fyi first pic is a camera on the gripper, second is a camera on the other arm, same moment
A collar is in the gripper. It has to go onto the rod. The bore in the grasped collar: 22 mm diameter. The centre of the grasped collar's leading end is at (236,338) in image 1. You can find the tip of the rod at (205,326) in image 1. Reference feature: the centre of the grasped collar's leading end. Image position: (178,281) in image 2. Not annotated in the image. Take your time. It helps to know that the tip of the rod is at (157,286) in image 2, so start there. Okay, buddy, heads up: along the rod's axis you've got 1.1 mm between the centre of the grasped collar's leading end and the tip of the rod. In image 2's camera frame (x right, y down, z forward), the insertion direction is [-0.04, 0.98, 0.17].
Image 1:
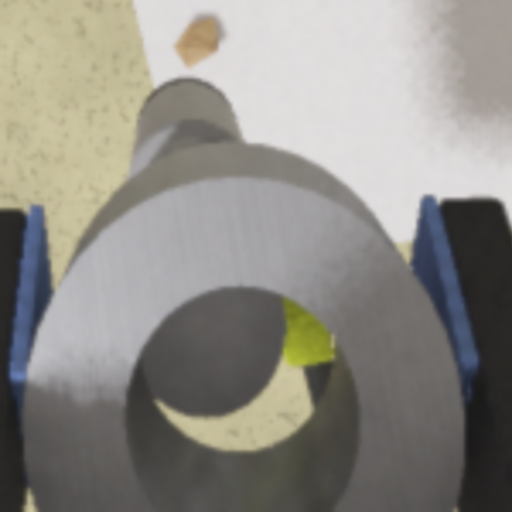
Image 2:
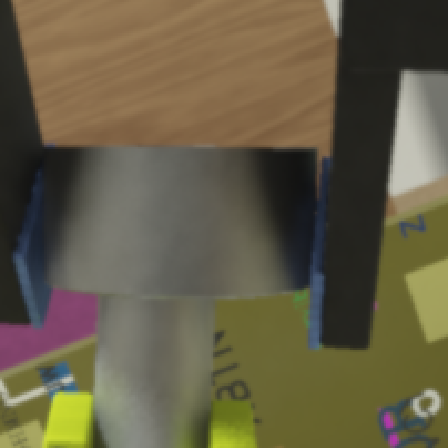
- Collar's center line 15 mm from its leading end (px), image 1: (240,393)
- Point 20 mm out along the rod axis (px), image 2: (163,154)
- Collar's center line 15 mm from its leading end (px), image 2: (179,181)
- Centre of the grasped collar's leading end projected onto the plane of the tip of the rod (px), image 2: (178,288)
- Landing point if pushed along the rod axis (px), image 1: (236,334)
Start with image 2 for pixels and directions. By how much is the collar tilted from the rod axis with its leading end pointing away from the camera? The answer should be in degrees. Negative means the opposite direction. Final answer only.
-1
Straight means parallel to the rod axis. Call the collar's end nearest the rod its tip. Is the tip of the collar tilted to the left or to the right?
The tip is tilted to the right.
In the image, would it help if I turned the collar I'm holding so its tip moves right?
No
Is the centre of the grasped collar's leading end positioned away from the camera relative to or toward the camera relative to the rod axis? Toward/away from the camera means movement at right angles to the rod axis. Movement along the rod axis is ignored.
Toward
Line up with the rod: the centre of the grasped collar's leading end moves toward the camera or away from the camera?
Away
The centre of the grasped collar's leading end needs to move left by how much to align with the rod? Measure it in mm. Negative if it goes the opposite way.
3.2
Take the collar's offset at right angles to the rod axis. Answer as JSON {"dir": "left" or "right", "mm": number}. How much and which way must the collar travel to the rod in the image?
{"dir": "left", "mm": 3.2}
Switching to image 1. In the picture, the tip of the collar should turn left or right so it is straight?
left
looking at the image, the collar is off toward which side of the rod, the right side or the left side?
the right side
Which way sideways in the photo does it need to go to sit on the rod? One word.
left
